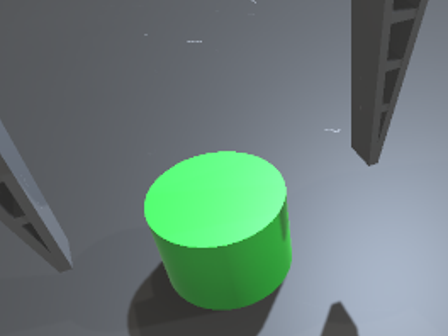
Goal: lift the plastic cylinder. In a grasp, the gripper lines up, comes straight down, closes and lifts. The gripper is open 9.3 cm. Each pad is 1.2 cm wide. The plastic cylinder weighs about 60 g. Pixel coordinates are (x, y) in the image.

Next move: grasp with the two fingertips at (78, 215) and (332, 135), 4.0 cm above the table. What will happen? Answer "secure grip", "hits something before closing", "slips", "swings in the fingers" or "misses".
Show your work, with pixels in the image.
Way in: clear.
Between the pads: nothing. They close 0.6 cm short of it.
Answer: misses
